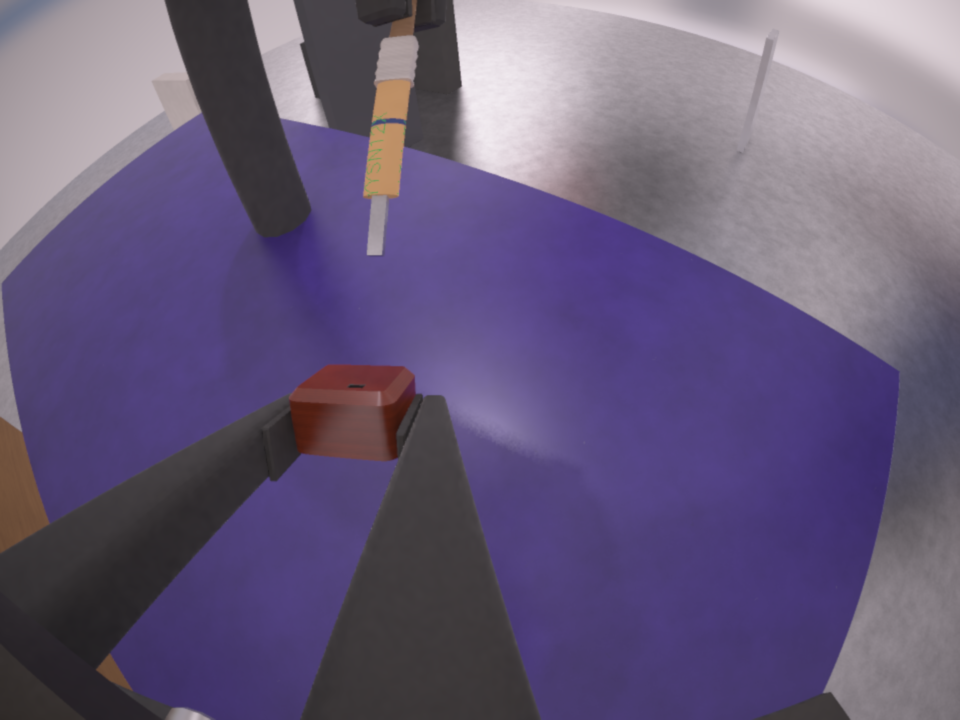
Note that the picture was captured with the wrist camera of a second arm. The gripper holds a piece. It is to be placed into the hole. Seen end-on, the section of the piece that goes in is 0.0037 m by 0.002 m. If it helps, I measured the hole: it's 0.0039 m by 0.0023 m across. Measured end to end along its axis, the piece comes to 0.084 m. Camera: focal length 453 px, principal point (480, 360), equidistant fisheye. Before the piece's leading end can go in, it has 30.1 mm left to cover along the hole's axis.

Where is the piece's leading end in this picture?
(375, 255)

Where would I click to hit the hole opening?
(356, 386)

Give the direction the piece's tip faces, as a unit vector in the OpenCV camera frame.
[-0.05, 1.00, 0.03]

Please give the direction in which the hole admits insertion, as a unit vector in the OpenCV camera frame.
[0.01, 0.96, 0.28]

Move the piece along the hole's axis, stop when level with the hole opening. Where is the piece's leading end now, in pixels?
(382, 379)

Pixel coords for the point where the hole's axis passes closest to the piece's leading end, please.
(346, 258)

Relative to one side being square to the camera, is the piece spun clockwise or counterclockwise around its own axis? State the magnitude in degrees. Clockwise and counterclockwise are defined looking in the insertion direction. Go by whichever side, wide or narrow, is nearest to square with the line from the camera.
Unclear from this view: probably between 35 degrees clockwise and 5 degrees clockwise. I'd look again from closer, or from another side.

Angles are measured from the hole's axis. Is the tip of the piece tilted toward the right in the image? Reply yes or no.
no

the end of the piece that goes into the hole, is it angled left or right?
left

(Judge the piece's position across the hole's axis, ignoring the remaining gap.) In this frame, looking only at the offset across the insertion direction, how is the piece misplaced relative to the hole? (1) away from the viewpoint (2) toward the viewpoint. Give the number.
1

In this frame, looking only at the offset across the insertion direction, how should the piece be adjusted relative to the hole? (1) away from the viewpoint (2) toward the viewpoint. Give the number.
2

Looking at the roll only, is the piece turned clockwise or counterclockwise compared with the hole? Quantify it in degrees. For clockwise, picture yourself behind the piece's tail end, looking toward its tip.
Hard to tell from this view: probably between 14 degrees clockwise and 15 degrees counterclockwise. I'd look again from closer, or from another side.

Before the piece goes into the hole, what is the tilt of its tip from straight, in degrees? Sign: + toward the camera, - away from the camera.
+13°
